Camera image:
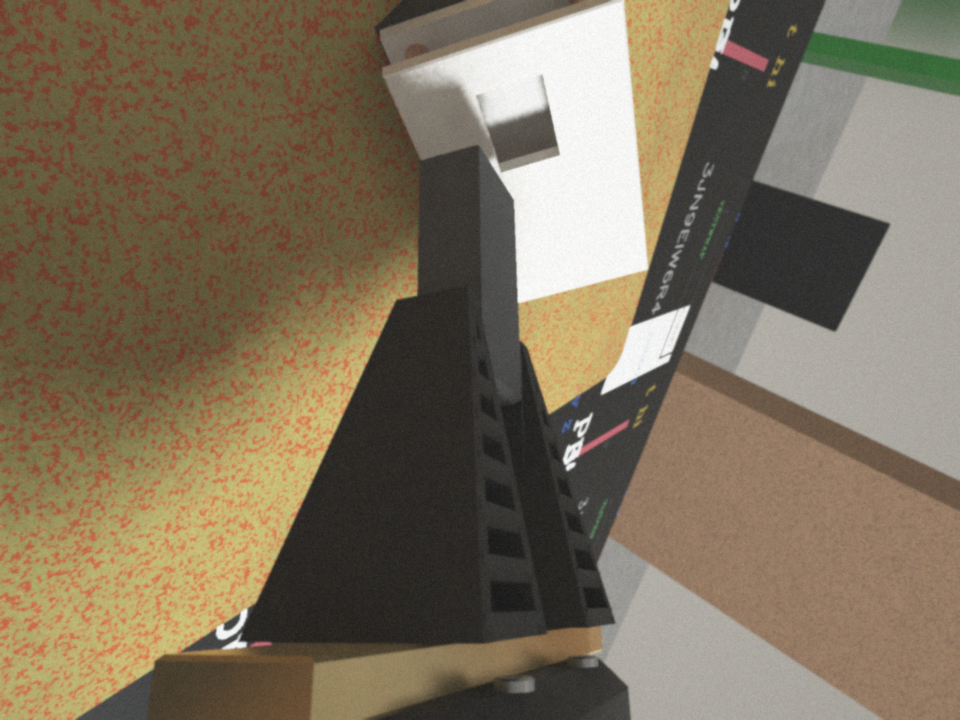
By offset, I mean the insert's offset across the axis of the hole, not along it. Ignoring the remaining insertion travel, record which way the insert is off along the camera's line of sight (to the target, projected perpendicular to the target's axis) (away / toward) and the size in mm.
Away, 0.9 mm

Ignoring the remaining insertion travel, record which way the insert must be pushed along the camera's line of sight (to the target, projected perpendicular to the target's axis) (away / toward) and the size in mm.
Toward, 0.9 mm

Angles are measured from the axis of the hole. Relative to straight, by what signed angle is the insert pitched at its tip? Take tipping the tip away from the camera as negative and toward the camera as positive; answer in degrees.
+11°

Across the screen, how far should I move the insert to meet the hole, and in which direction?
11.7 mm to the right

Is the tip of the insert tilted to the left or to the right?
The tip is tilted to the right.

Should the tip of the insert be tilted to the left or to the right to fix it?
The tip should be tilted to the left.

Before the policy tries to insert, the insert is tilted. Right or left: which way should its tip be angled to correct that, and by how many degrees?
Left, 8 degrees

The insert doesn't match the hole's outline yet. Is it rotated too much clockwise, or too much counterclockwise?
It's rotated too much counterclockwise.

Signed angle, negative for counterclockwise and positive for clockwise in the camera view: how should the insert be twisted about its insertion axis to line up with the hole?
8°
